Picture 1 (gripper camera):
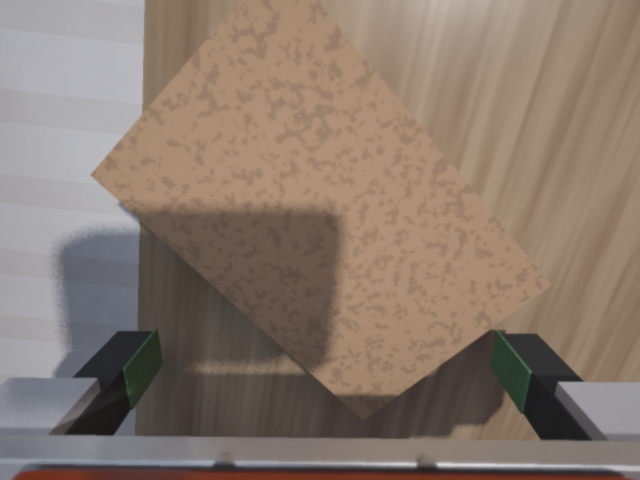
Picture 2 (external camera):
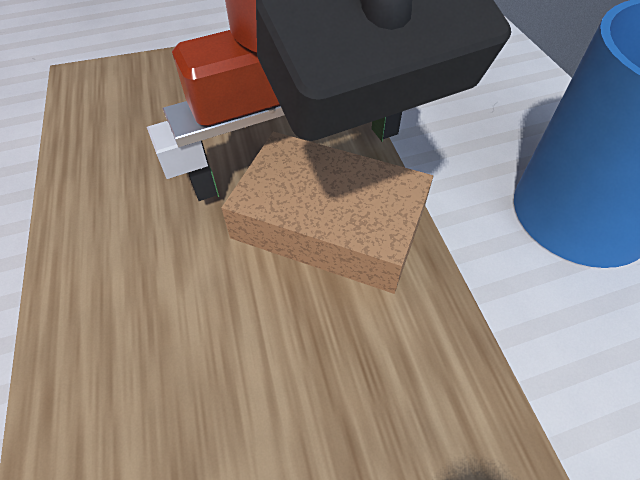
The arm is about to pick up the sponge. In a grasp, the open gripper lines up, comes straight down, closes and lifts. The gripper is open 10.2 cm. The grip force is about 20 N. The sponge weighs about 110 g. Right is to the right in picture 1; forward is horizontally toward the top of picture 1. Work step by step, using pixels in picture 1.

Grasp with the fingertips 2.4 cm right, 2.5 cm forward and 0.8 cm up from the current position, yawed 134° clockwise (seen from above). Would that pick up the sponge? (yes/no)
Open fingertips: [285, 396] and [579, 140]
Their height above the table: 1.7 cm
Way in: clear.
The fingers overlap it by 0.9 cm from their tips.
Width at the pads: 5.9 cm
Once gripped, the pads press on it head-on.
Weight: about 110 g
Center of mass: [329, 218], 2.9 cm horizontally from the middle of where it's gripped
The pads can hold that.
Answer: yes
